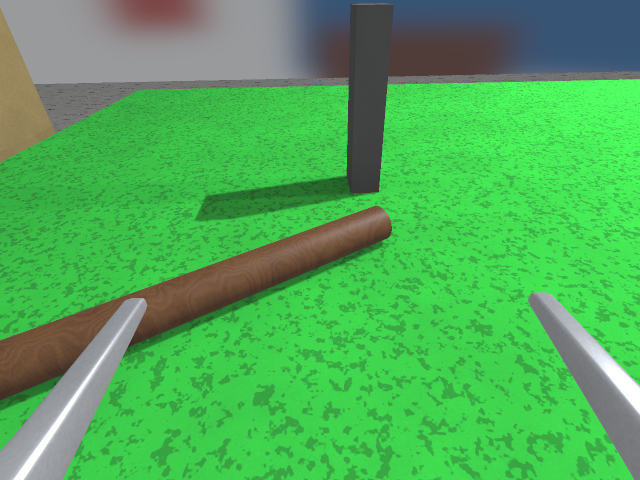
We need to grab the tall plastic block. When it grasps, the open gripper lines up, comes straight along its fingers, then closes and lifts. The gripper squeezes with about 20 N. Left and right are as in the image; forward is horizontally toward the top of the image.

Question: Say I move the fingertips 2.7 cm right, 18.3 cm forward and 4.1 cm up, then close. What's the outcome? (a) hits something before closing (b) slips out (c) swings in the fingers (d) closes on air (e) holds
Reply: e

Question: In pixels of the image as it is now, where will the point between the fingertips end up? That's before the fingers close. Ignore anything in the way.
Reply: (370, 38)

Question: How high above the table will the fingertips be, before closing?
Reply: 10.0 cm

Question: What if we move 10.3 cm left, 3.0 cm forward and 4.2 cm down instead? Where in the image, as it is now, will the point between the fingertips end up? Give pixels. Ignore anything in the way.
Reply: (72, 328)

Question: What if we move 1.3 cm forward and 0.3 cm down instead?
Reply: (336, 275)

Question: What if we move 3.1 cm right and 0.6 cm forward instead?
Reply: (449, 282)
